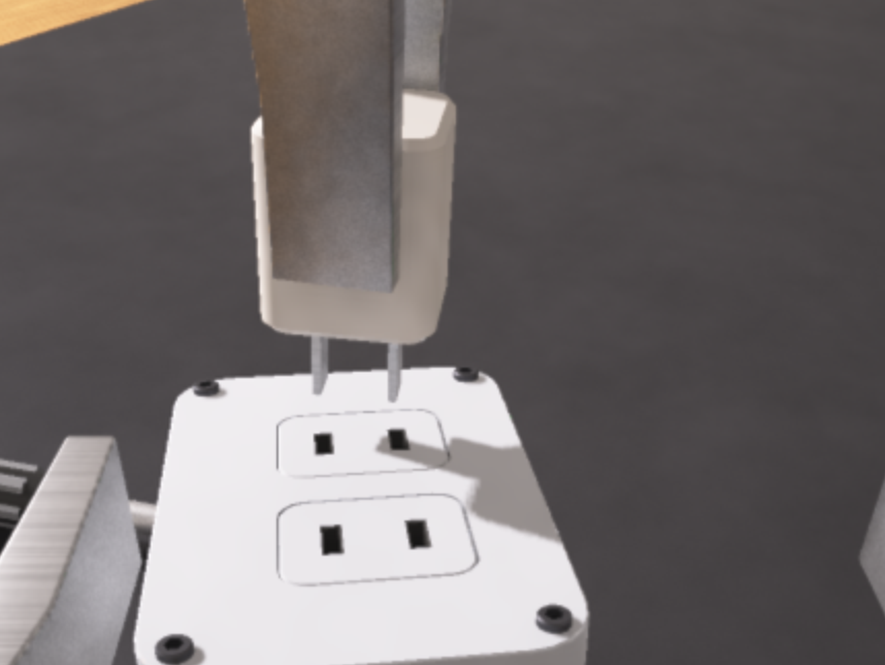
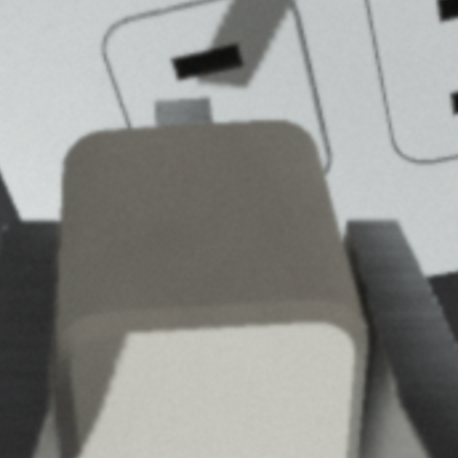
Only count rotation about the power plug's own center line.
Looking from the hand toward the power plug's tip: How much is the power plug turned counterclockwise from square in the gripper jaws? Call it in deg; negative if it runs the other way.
4
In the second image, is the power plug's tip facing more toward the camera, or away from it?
Away
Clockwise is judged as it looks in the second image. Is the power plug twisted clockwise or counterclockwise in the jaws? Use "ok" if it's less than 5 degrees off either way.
ok
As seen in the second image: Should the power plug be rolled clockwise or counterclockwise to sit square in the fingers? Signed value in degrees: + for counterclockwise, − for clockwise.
-4
